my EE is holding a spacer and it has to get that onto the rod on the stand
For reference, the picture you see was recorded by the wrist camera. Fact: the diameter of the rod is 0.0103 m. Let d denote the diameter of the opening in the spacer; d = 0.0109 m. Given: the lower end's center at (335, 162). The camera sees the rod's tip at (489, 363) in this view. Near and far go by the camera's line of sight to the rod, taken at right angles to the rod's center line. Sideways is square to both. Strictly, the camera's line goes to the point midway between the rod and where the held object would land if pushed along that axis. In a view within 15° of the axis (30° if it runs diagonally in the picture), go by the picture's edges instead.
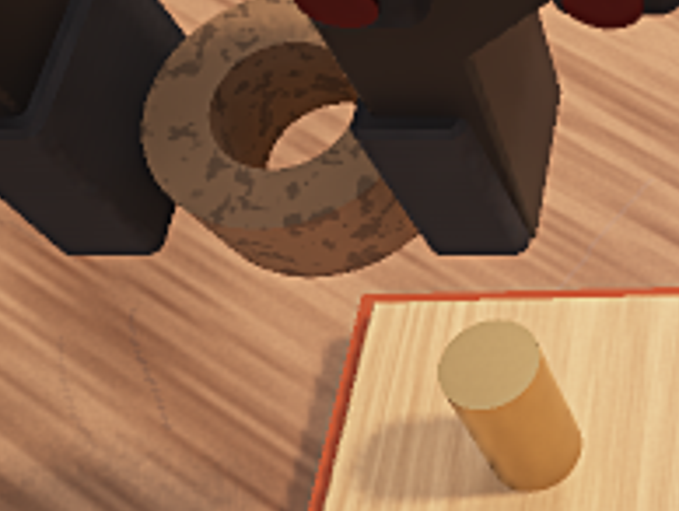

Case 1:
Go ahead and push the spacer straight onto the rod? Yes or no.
No. Tilt the spacer's top 5° right and 10° farther from the camera, pivoting on its lower end. Move the spacer 2.8 mm right and 2.7 mm closer to the camera. Then slide it straight on.
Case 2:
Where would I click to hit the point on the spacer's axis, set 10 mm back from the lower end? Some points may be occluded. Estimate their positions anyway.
(289, 110)
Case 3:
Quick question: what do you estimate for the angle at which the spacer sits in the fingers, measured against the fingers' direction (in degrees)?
6
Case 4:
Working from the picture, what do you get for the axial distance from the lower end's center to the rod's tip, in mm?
35.8
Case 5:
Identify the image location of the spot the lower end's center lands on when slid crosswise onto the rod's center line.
(380, 167)
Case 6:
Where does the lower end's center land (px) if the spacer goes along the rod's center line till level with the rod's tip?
(452, 359)
